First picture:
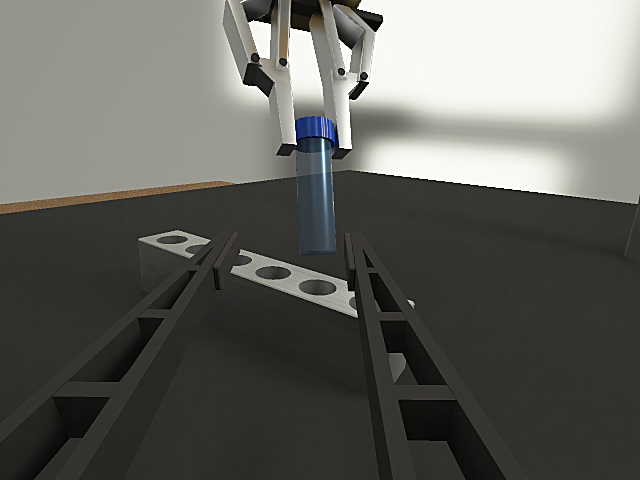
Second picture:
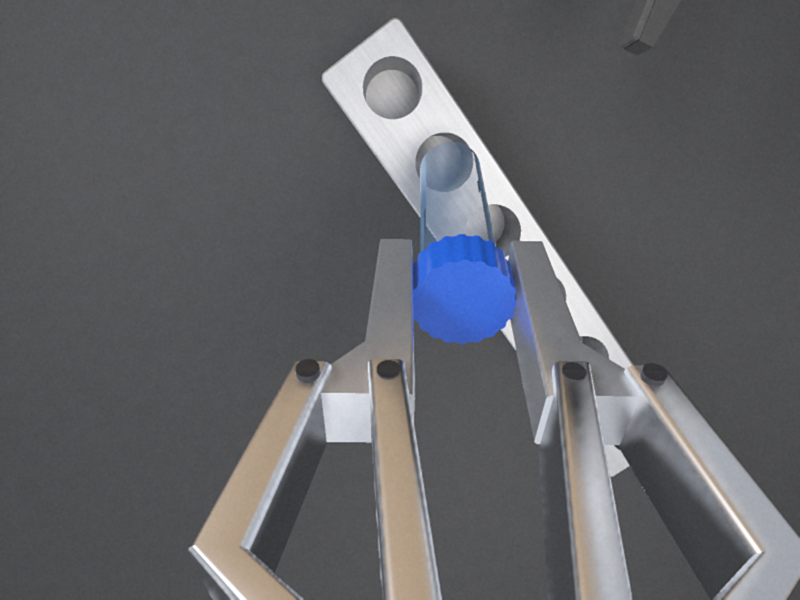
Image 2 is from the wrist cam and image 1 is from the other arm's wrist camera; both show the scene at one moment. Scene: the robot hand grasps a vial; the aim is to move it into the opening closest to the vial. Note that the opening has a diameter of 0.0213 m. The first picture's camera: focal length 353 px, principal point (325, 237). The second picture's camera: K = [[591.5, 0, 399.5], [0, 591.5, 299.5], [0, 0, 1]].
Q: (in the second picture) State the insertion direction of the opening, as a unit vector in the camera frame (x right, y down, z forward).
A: [-0.02, -0.23, 0.97]
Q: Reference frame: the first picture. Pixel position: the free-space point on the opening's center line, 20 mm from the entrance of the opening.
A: (319, 253)
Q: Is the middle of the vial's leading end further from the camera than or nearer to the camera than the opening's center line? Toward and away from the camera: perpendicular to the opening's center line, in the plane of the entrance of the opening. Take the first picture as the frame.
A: further
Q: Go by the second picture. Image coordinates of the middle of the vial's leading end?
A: (450, 169)
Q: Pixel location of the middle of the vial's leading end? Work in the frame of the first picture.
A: (318, 254)
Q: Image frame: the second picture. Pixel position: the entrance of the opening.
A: (444, 162)
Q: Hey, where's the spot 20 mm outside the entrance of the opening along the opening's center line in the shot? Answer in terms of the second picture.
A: (450, 162)
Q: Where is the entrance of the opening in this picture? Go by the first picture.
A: (317, 287)
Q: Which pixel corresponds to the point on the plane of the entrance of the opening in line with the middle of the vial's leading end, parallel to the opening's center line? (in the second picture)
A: (444, 168)
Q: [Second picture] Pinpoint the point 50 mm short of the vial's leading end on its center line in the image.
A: (458, 250)
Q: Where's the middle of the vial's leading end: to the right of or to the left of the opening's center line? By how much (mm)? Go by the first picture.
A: left, 1.0 mm
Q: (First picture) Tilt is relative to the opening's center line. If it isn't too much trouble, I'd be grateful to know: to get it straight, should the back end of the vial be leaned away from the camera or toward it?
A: Toward
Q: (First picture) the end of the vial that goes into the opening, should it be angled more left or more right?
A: left
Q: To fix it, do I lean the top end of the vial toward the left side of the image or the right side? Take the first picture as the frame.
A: Right side
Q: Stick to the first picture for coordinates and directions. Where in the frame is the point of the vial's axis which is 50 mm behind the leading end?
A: (313, 165)
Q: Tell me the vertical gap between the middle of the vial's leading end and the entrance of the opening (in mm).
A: 18.7 mm
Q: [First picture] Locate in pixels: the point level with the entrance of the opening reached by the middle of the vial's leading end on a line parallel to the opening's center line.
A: (315, 285)
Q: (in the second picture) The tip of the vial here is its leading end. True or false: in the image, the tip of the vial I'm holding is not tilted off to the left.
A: True
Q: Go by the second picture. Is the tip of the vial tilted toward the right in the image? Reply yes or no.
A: yes
